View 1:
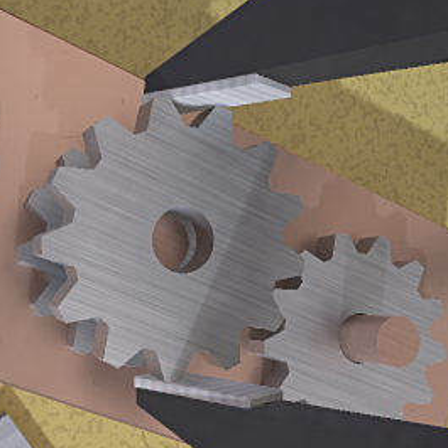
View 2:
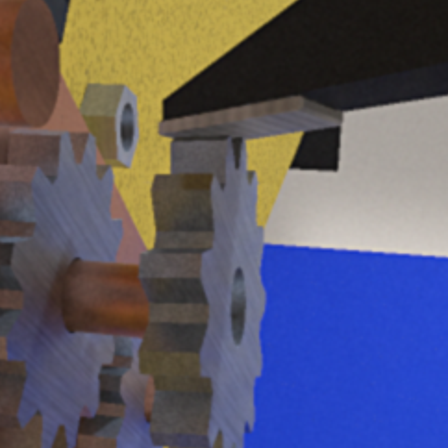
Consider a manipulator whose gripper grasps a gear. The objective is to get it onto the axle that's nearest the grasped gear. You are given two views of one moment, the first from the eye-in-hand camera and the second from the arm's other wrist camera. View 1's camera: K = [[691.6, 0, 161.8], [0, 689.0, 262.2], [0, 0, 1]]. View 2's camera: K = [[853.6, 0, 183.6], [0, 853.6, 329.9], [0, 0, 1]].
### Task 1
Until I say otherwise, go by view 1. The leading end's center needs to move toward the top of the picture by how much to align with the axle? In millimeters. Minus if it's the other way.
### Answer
-0.1

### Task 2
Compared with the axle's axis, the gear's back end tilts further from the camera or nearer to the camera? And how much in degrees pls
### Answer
Further, 1 deg

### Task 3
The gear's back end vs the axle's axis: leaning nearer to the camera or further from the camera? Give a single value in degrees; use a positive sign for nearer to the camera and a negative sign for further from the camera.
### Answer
-1

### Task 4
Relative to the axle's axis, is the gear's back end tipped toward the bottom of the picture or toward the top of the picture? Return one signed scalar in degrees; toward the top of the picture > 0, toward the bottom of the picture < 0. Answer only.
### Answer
-4

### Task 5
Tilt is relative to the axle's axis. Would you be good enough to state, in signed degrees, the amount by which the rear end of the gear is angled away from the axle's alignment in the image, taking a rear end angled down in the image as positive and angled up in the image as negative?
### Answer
+4°
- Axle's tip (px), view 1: (161, 242)
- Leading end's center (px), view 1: (167, 240)
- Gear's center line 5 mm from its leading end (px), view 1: (176, 240)
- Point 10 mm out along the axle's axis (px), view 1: (178, 238)
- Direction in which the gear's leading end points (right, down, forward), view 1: [-0.36, -0.02, 0.93]
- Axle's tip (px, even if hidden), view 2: (162, 303)
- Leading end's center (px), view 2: (187, 305)
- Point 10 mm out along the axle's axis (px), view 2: (223, 309)
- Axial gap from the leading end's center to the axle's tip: 4.0 mm
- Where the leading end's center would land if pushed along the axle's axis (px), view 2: (162, 303)
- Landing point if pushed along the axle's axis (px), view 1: (160, 242)
